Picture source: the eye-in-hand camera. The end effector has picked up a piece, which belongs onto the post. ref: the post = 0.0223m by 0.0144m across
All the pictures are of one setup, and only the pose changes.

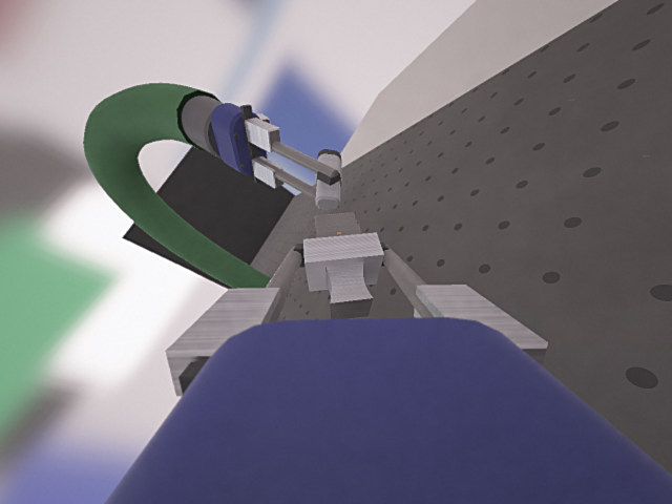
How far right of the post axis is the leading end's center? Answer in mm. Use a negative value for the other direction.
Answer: +6.2

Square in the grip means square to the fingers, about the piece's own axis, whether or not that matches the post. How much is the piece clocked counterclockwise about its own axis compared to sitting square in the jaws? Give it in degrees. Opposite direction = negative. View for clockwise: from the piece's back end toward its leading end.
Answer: 0

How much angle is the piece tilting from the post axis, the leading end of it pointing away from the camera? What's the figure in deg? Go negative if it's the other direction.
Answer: -1

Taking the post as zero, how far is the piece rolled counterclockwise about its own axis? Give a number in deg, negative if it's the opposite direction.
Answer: +8
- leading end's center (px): x=334, y=224
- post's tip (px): x=327, y=204

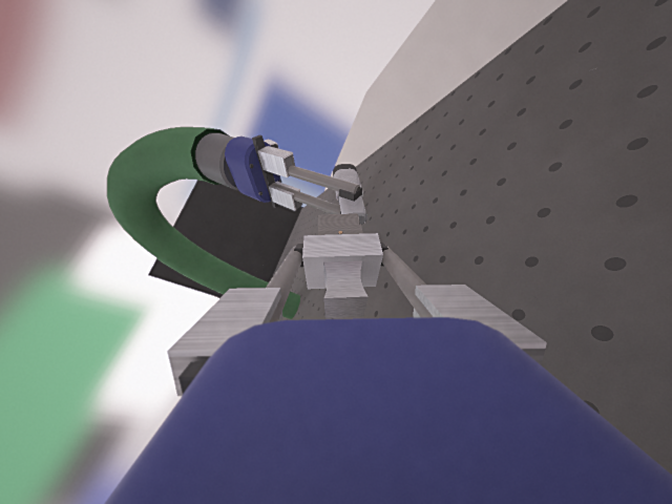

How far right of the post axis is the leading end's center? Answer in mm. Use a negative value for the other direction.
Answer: -14.9

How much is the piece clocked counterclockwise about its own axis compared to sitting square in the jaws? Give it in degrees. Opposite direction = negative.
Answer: 0

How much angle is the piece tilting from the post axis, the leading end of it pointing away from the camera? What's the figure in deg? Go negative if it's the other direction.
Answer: +1

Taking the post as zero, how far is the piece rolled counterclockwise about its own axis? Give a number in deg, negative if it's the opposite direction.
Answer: 0
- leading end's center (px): x=338, y=225
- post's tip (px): x=355, y=220

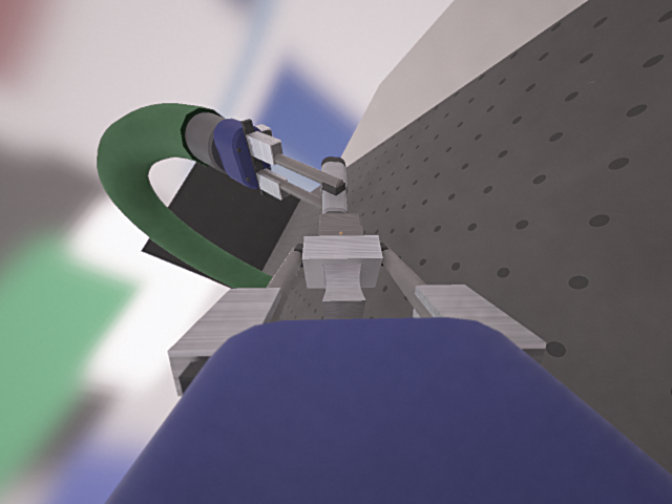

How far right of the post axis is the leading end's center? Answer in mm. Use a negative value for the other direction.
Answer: +3.7

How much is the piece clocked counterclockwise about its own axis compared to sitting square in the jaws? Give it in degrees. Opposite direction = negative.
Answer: 0

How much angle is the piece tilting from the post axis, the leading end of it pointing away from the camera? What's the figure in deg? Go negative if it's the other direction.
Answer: 0

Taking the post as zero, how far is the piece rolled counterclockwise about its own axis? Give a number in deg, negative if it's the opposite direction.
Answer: +3
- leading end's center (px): x=339, y=224
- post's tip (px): x=334, y=215

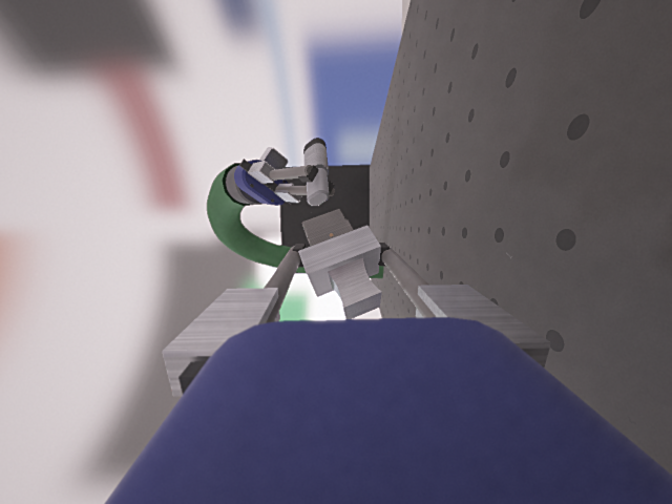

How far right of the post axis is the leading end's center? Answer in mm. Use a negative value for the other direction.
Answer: +2.9

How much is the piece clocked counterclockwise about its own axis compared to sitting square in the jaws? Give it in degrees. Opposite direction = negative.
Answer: +7

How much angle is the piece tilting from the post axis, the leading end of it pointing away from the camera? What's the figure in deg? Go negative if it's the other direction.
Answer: +3

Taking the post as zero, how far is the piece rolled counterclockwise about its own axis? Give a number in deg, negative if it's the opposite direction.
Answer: -29
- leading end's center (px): x=323, y=225
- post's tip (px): x=318, y=199
